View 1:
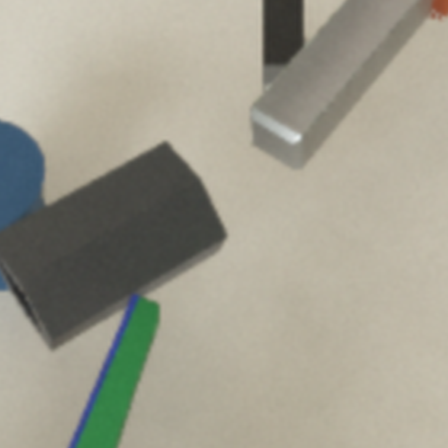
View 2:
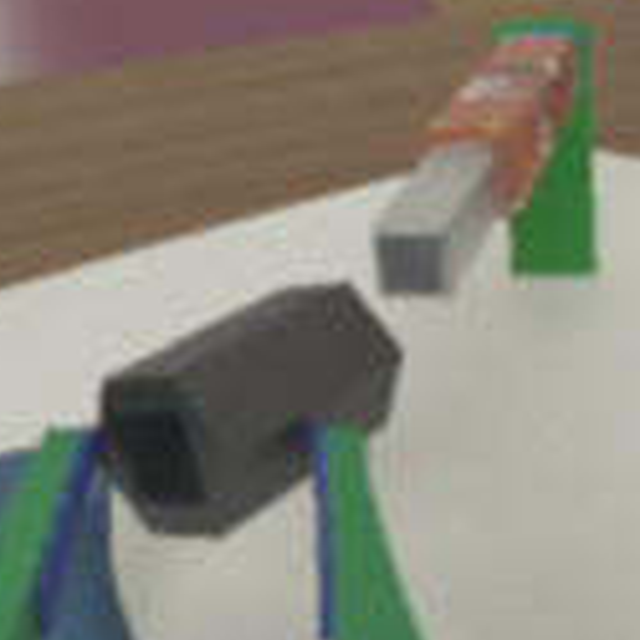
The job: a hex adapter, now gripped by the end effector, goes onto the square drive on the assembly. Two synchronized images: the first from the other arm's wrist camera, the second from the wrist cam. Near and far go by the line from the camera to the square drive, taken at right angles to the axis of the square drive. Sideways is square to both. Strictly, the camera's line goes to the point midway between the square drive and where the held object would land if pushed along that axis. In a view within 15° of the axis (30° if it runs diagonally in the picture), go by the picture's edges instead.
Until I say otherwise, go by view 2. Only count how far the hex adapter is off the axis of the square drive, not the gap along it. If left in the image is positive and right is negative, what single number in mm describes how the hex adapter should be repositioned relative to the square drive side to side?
-7.7 mm
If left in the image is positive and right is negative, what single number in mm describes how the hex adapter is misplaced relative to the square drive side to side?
+7.7 mm
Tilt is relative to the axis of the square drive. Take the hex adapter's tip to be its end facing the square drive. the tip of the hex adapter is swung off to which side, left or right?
right
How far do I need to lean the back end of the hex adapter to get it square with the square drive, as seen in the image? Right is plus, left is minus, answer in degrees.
20°
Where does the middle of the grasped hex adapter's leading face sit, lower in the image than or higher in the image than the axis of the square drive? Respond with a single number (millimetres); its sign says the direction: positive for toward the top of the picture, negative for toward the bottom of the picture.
-10.1
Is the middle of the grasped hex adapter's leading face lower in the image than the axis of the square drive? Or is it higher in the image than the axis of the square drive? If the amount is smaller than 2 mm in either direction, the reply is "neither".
Lower
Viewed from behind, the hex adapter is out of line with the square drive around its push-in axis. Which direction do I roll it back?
Clockwise
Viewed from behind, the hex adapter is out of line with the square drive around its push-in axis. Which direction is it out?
Counterclockwise
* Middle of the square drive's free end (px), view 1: [271, 144]
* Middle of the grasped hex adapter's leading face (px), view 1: [193, 196]
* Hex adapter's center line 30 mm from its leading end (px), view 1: [61, 272]
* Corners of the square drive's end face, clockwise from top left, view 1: [249, 116], [293, 142], [293, 171], [251, 145]
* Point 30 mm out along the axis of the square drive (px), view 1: [178, 253]
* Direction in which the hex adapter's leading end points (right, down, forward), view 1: [0.79, -0.49, 0.36]
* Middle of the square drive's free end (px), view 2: [410, 264]
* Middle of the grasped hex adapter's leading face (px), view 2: [335, 354]
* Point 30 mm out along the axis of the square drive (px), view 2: [360, 338]
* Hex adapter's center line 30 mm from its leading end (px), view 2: [204, 432]
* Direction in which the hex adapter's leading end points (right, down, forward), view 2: [0.60, -0.33, 0.72]
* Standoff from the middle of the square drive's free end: 14.7 mm
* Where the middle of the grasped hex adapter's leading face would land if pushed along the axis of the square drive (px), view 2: [360, 318]
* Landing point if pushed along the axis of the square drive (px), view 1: [237, 146]
